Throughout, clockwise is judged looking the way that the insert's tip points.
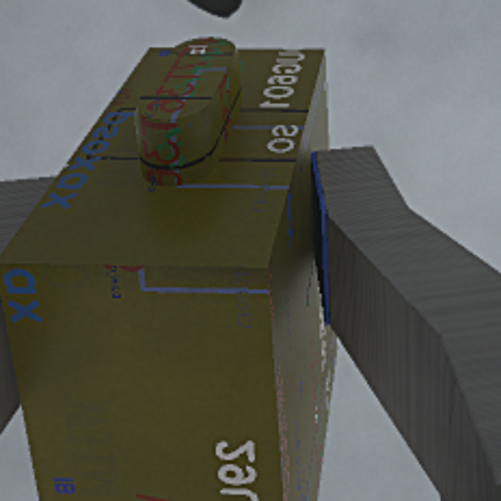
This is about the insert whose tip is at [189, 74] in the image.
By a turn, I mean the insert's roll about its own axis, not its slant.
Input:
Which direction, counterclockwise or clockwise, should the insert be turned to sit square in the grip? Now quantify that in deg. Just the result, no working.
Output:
Clockwise, 13 deg
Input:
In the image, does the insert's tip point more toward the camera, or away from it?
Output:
Toward
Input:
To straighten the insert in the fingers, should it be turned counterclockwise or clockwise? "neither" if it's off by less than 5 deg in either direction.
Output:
Clockwise
